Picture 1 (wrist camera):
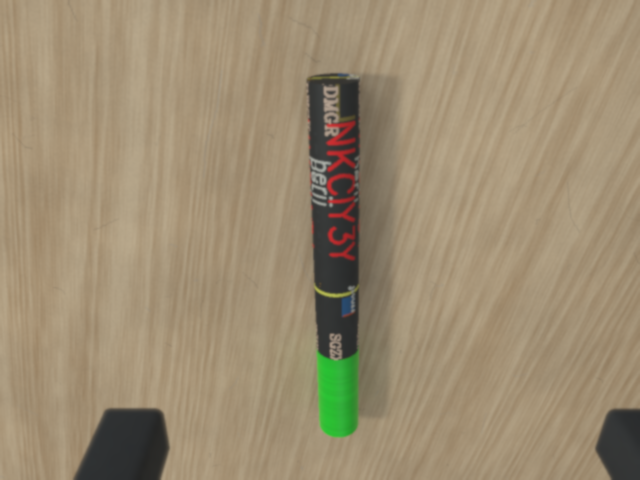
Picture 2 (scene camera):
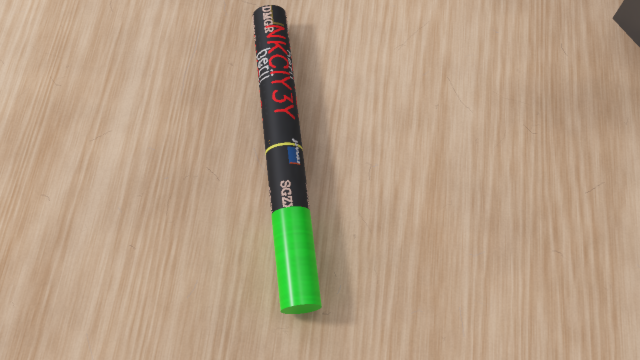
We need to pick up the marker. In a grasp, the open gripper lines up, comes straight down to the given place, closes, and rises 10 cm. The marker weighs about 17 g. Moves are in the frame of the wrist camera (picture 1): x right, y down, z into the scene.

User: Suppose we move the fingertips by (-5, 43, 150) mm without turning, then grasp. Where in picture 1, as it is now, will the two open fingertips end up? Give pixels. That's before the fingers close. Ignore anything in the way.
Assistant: (252, 410) and (408, 411)

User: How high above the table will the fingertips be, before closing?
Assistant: 3 mm

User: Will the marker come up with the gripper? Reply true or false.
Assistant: true

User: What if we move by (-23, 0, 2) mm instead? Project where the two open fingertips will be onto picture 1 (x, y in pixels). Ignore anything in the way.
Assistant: (21, 425) and (444, 425)

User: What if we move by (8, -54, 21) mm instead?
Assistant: (239, 107) and (585, 108)

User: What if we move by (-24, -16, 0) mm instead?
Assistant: (12, 324) and (444, 324)

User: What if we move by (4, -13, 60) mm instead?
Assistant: (245, 301) and (499, 302)
